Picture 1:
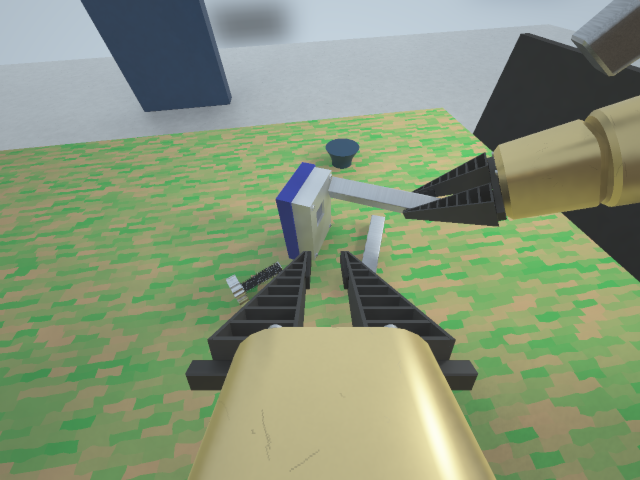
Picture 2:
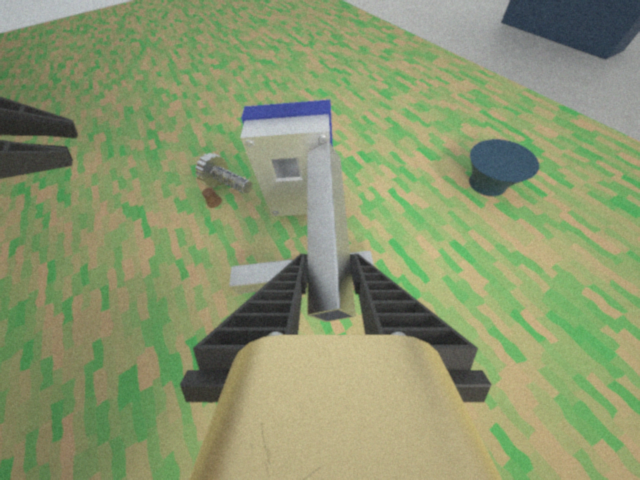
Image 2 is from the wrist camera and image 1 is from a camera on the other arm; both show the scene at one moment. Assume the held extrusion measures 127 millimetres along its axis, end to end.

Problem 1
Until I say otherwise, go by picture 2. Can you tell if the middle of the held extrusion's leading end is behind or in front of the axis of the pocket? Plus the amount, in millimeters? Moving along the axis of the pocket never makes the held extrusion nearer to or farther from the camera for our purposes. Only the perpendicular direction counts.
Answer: 19 mm in front

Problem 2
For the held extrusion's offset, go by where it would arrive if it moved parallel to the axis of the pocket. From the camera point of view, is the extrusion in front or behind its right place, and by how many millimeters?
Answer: In front, 19 mm

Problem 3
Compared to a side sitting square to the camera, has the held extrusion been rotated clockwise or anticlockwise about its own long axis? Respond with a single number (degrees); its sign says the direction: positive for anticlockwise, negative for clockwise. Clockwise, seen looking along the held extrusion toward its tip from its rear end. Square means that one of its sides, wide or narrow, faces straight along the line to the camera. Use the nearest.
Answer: 29

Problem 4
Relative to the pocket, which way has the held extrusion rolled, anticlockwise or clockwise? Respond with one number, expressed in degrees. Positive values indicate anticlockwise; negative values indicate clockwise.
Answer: 28

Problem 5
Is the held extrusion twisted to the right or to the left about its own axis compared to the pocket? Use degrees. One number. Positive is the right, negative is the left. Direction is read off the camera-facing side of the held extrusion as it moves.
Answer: -28

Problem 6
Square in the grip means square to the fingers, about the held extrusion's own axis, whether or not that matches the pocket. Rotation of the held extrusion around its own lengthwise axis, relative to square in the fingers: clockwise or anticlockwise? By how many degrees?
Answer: 32° anticlockwise

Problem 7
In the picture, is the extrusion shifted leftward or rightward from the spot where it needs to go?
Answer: It's shifted rightward.

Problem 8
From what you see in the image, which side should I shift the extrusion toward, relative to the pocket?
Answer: The left

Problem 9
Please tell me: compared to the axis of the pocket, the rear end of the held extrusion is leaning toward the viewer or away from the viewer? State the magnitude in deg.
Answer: 1° away

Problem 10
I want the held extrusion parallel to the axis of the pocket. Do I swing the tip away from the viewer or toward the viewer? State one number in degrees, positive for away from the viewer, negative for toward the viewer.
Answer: 1

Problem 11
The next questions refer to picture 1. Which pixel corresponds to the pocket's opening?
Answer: [320, 213]

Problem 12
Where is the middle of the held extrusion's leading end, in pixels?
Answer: [331, 187]

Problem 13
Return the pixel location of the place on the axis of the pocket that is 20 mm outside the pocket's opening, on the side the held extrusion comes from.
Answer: [336, 217]

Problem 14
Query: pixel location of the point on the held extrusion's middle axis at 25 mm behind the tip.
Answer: [351, 191]

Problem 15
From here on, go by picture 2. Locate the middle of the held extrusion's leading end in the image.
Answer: [324, 156]

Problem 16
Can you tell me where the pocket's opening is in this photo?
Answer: [286, 170]

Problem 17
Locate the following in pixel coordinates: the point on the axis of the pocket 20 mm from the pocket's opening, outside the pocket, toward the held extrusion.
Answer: [284, 187]

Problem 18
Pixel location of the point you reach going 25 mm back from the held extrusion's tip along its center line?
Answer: [325, 178]

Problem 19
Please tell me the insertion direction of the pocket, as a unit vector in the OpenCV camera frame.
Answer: [-0.02, -0.85, 0.53]

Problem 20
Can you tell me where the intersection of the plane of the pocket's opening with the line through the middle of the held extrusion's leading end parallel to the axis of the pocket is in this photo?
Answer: [324, 154]

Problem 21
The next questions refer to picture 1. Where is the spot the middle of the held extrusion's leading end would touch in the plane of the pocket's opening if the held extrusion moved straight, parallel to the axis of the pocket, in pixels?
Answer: [329, 186]

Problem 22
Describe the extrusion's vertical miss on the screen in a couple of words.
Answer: Too far up

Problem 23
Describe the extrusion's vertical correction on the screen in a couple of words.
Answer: Move it down
